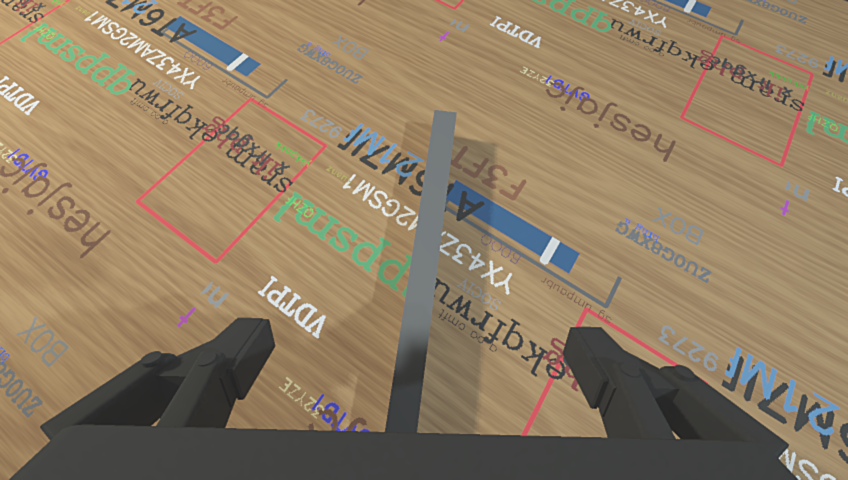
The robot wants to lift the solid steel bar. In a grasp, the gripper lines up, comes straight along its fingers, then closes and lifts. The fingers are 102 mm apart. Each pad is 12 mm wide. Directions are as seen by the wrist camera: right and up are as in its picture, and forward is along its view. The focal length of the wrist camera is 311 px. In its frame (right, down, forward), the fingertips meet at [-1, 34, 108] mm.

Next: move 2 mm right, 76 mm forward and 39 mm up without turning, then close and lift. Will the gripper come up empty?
Yes

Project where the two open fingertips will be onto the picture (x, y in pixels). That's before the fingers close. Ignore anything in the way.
[338, 228] and [510, 233]

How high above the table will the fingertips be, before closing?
35 mm
